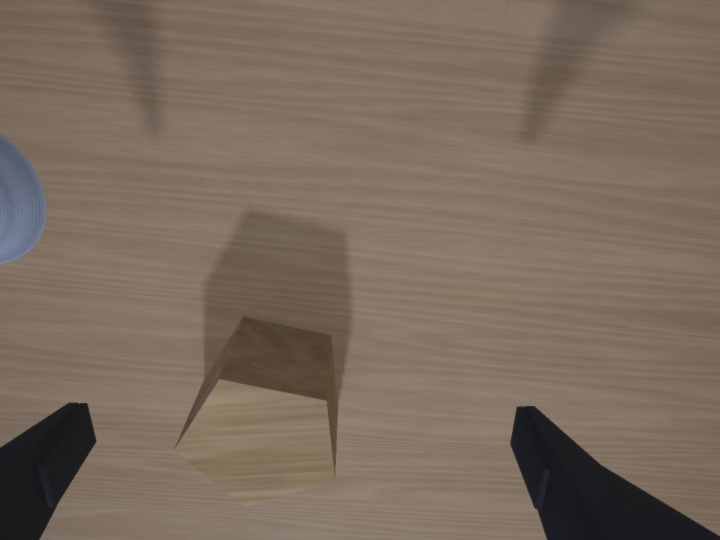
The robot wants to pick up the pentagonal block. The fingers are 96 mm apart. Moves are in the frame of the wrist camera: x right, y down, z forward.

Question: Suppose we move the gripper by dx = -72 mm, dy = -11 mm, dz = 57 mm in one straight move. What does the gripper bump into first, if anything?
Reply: The pentagonal block
